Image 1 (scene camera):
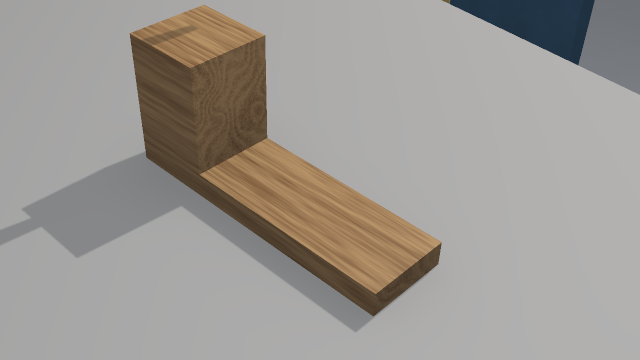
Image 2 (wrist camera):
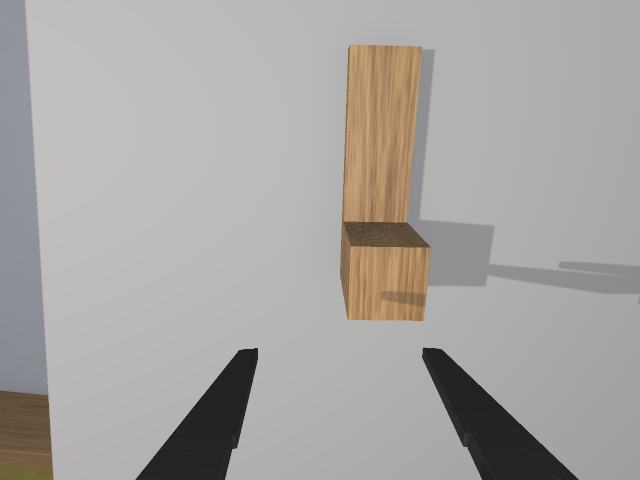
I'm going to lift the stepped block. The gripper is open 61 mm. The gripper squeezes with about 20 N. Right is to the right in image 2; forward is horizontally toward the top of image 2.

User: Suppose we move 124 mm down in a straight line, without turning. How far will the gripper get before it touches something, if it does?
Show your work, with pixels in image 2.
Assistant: Path of the gripper's tip: [340, 352] to [328, 250]
Height above the table: 136 mm to 11 mm
After 69 mm, a finger hits the stepped block at [389, 278].
Answer: About 69 mm
